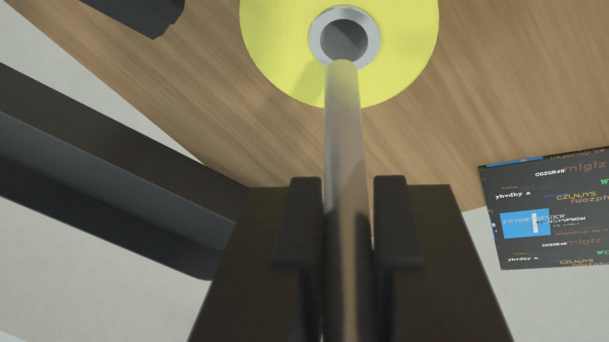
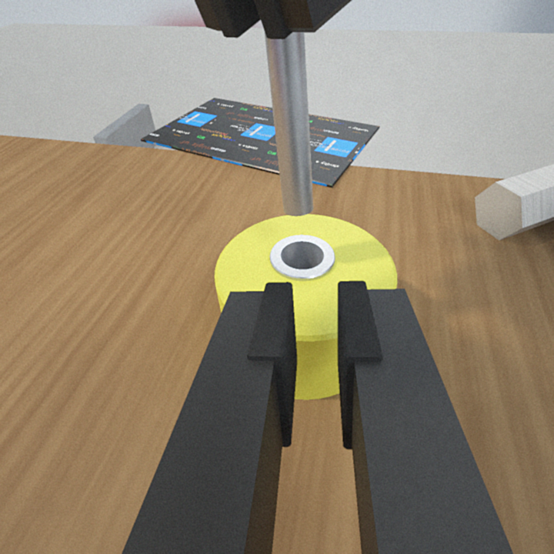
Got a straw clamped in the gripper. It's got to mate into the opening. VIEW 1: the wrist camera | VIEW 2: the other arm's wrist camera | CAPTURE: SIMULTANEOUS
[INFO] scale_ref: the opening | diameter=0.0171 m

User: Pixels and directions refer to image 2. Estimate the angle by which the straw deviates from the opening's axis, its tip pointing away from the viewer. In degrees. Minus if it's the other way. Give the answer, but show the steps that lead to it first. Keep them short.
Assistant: If it were straight, the straw would be seen about 56° from end-on
It's seen about 63° from end-on
Its back end leans 63 - 56 = 7° away from the viewer, so its tip points toward the viewer
=> -7
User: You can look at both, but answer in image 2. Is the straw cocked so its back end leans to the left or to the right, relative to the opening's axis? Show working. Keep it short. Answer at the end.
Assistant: Tip at (298, 209)
30 mm back along its center line: (291, 119)
If it were straight, that would be at (299, 123)
The difference has a component of 8.8 px to the left
At about 3.36 px/mm, that's 8.8 / 3.36 = 2.6 mm
Its back end leans asin(2.6 / 30) = 5° that way, so its tip points to the right
=> left
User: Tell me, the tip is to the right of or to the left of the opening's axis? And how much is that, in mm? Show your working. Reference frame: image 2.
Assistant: Tip at (298, 209), opening at (302, 254)
Gap along the axis ≈ 20.8 mm
Pushed straight in, it lands at (297, 253)
Its miss has a component of 4.6 px to the left
Scale that way ≈ 2.57 px/mm
Offset = 4.6 / 2.57 = 1.8 mm
=> 1.8 mm left
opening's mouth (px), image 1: (343, 41)
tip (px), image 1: (341, 73)
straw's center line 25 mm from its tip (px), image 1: (343, 127)
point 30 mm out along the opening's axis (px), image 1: (332, 93)
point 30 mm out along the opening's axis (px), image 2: (304, 186)
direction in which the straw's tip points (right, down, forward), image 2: [0.11, 0.79, 0.61]
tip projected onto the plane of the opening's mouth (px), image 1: (348, 39)
